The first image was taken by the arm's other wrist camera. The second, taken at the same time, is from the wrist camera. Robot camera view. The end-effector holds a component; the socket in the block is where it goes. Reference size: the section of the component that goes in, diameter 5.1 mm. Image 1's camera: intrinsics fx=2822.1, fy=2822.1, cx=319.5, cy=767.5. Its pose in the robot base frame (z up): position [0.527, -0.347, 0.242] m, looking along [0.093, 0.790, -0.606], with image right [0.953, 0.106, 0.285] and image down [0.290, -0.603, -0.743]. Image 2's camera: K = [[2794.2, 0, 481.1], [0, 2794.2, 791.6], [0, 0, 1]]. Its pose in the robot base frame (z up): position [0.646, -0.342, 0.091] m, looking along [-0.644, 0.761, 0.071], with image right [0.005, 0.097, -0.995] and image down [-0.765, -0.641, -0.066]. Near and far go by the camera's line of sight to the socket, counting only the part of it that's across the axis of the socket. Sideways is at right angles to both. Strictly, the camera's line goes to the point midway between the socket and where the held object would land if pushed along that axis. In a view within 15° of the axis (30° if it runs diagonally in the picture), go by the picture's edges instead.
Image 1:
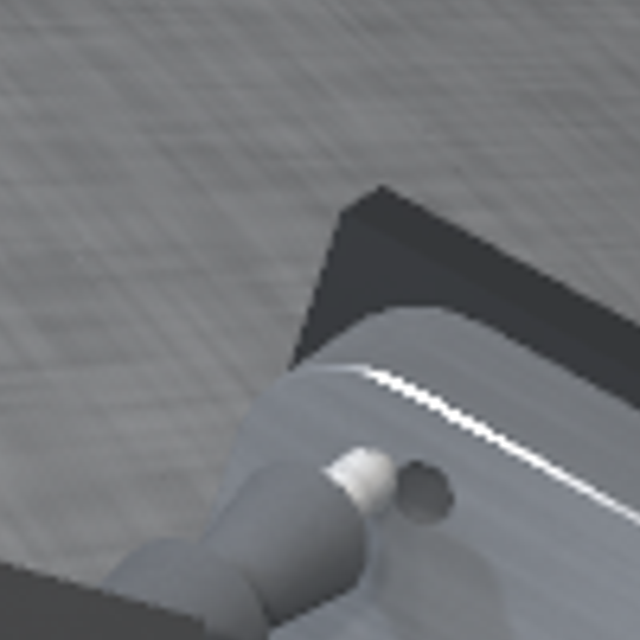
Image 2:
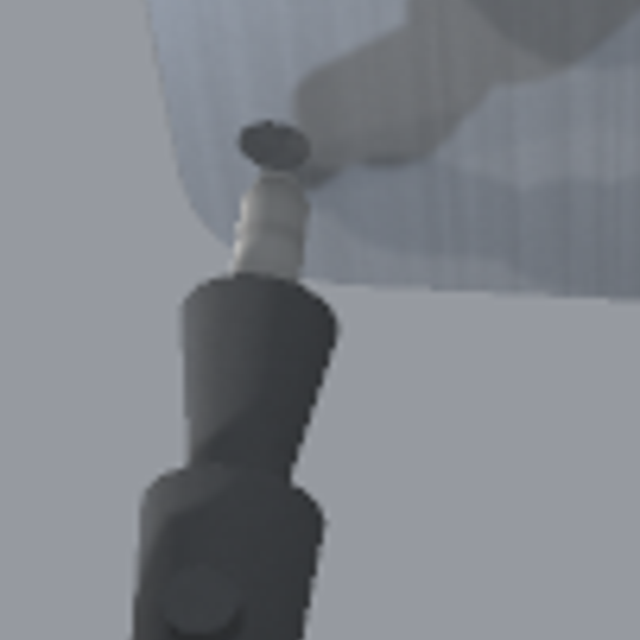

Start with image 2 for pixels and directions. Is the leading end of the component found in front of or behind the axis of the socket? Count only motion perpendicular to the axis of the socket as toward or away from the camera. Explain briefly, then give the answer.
Image 2: tip at (279, 183), socket at (274, 146)
Image 1: tip at (379, 469), socket at (422, 493)
Let g be the gap along the axis, d the offset away from image 2's camera, and s the offset to the right in image 2
s ≈ 0.8 mm
In image 2 it looks 2.6 mm out along the axis: 0.78 g + 0.63 d = 2.6
In image 1 it looks -3.7 mm across the axis (down is positive): -0.97 d + 0.24 s = -3.7
Solving: g = 0.1 mm, d = 4.0 mm
Answer: Behind
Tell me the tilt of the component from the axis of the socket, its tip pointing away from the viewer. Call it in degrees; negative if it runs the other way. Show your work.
Tip at (279, 183)
30 mm back along its center line: (232, 521)
If it were straight, that would be at (226, 521)
The difference has a component of 0.6 px toward the viewer
At about 7.41 px/mm, that's 0.6 / 7.41 = 0.1 mm
Its back end leans asin(0.1 / 30) = 0° that way
Answer: 0
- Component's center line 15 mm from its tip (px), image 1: (287, 543)
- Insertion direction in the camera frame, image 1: [0.47, -0.44, 0.76]
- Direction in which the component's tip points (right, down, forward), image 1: [0.48, -0.45, 0.75]
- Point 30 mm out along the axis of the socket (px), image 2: (220, 487)
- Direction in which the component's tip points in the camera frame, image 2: [0.08, -0.89, 0.45]
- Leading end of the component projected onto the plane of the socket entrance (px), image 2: (279, 181)
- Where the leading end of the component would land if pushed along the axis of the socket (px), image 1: (380, 468)
